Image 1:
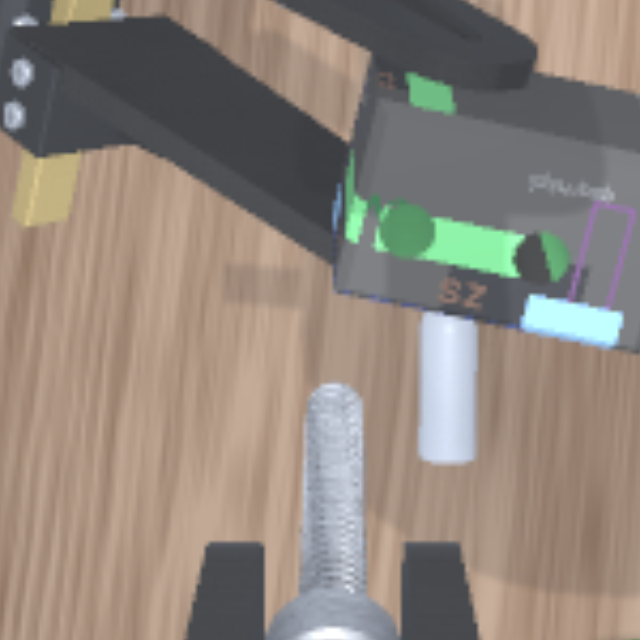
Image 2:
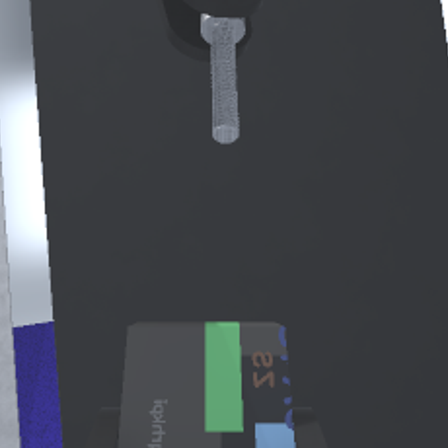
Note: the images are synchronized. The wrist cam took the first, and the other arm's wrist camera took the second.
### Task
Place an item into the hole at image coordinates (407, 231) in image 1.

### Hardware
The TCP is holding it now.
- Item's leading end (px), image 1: (334, 406)
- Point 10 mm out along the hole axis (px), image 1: (410, 267)
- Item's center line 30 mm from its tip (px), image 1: (332, 603)
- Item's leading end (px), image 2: (225, 135)
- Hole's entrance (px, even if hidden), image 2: (220, 337)
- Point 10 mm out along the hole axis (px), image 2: (219, 288)
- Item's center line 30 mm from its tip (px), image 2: (223, 44)
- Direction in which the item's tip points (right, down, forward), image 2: [0.00, 0.68, -0.73]
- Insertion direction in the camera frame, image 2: [0.00, 0.68, -0.73]
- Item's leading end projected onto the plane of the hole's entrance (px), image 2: (230, 313)
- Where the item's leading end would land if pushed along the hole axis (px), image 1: (336, 229)
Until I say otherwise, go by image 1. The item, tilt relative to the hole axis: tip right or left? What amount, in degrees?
0.0 degrees
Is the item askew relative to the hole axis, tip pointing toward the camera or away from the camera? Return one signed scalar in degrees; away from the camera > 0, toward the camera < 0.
0.0
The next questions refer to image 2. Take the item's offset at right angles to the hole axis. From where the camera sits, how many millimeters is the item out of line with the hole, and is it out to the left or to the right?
2 mm, to the right
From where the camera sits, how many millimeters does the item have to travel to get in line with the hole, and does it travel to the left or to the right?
2 mm, to the left
